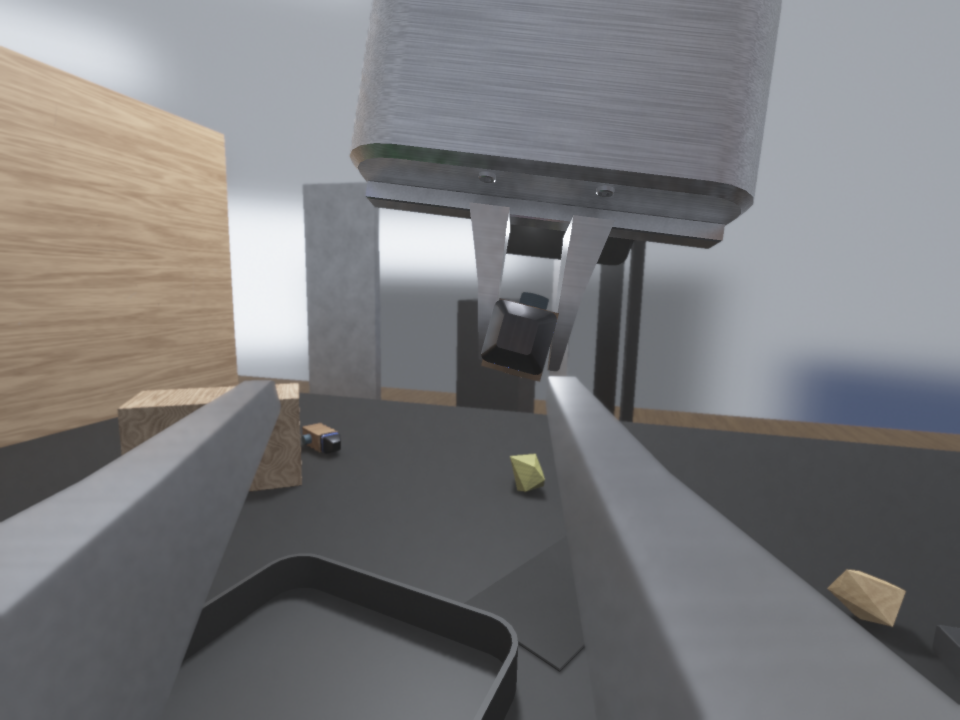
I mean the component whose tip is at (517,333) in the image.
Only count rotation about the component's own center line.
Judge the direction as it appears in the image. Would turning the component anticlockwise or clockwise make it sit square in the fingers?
Anticlockwise

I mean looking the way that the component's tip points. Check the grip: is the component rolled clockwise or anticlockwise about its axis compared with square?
Anticlockwise

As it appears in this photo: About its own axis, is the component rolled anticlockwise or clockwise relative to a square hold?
Clockwise

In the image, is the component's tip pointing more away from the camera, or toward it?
Toward
